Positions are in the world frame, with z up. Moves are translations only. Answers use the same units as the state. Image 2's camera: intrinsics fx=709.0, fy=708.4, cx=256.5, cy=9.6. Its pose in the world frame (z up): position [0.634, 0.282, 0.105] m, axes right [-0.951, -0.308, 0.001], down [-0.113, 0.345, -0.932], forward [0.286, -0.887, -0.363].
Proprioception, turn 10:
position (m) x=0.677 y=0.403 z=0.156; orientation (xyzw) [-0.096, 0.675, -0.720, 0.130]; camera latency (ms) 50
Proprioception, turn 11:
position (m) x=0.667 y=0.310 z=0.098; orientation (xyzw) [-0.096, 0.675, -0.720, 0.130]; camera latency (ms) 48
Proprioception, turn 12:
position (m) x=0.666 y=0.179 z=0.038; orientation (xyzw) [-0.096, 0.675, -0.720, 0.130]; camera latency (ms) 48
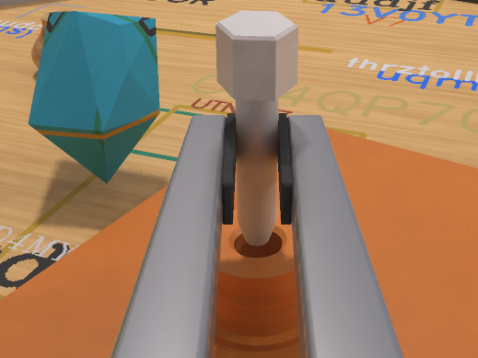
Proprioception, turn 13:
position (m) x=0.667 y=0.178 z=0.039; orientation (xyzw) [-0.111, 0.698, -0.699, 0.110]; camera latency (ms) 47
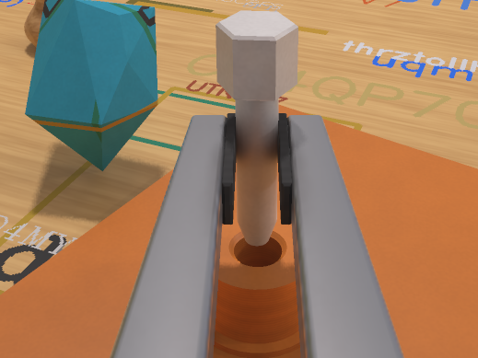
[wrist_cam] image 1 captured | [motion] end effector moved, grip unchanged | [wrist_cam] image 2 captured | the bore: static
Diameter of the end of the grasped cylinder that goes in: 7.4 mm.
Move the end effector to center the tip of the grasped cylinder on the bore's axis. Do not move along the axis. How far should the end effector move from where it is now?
x=0.000 y=0.000 z=0.000
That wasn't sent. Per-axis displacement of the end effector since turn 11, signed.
x=0.000 y=-0.132 z=-0.059
